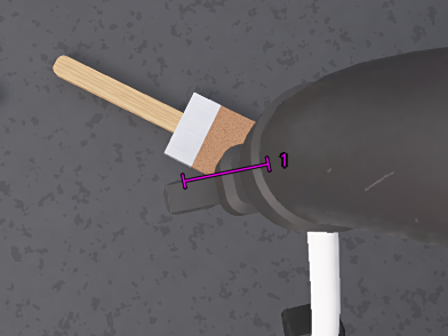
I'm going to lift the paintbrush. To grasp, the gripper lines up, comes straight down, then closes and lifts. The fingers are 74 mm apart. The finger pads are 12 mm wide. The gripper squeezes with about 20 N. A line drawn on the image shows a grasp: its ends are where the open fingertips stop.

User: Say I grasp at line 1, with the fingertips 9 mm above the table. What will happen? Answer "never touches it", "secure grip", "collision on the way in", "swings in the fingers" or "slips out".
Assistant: slips out
